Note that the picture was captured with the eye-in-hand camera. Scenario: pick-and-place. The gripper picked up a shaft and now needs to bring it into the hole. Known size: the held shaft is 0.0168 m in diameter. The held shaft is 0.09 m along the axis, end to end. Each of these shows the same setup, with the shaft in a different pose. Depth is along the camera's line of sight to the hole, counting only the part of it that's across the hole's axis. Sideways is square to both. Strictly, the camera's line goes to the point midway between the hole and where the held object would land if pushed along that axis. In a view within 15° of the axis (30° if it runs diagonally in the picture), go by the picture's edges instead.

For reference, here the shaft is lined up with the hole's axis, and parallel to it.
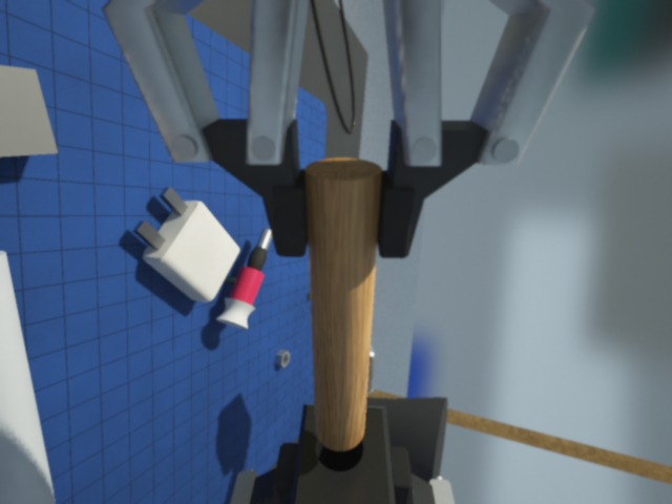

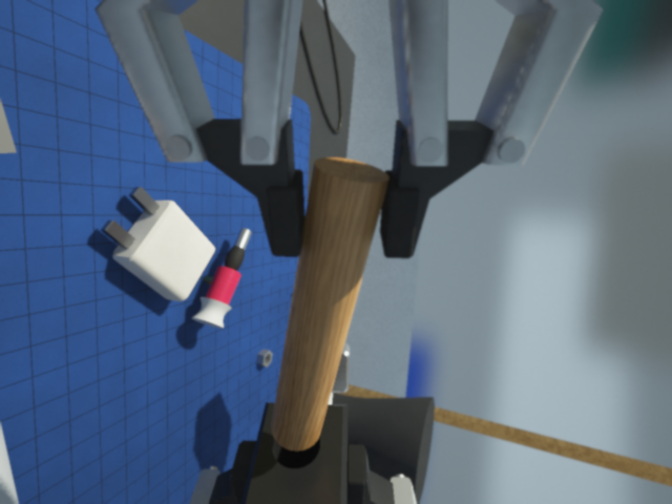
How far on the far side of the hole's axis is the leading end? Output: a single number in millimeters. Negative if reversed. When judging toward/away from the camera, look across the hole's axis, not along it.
-2

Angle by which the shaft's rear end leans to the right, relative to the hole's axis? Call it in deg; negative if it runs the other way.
11

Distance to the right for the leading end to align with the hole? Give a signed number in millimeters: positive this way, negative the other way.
0

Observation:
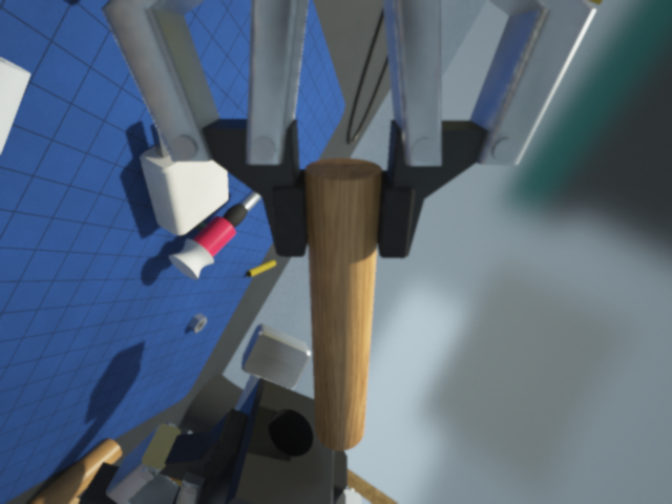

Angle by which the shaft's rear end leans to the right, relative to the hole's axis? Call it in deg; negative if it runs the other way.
-24

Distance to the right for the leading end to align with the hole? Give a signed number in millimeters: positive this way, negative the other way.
-12

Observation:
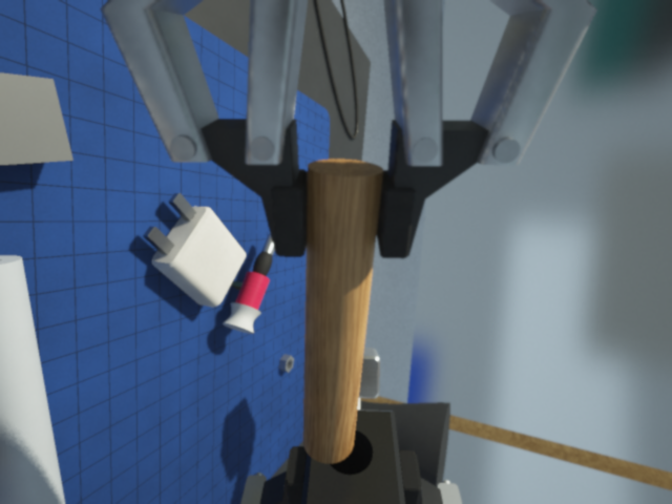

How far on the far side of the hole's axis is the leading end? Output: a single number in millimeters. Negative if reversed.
-5

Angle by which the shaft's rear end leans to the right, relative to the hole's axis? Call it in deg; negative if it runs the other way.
3

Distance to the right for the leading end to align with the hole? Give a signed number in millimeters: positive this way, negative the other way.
7

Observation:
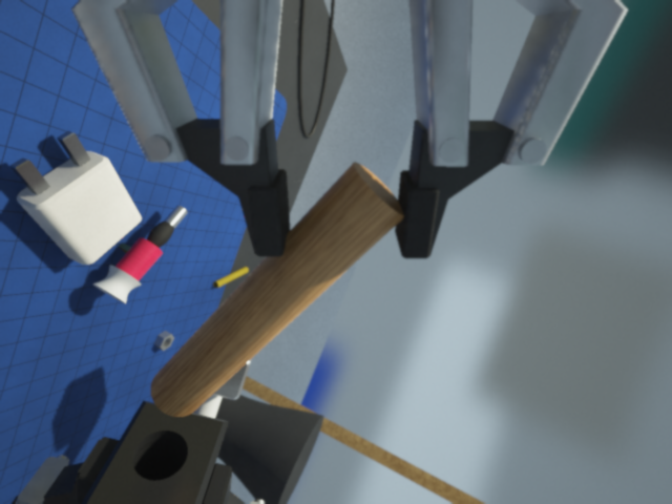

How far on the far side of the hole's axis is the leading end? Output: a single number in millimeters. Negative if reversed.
4

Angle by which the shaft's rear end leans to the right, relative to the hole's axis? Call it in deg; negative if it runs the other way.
22

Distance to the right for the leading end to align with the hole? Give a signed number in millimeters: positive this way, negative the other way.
-1

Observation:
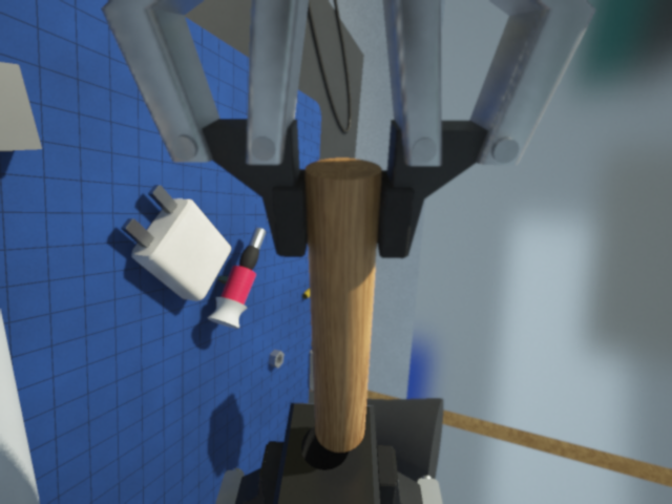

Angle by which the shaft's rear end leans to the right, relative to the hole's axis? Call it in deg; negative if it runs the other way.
0

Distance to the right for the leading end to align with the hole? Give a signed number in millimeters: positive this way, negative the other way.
-5

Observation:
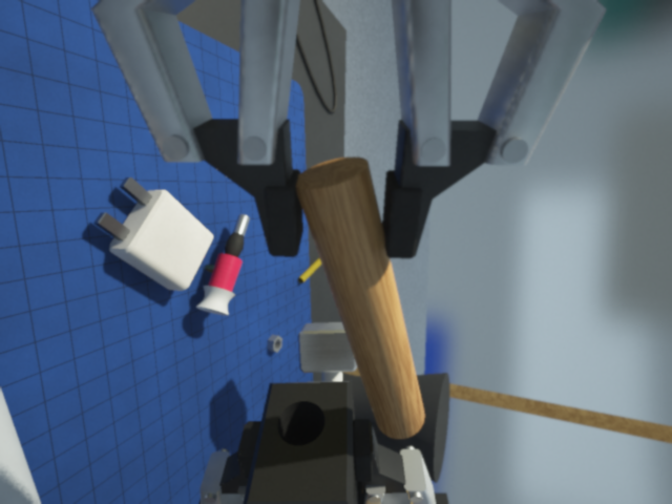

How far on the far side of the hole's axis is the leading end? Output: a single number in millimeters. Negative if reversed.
-3

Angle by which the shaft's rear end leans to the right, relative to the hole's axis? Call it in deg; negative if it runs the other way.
-11

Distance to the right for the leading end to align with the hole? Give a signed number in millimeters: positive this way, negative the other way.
-35
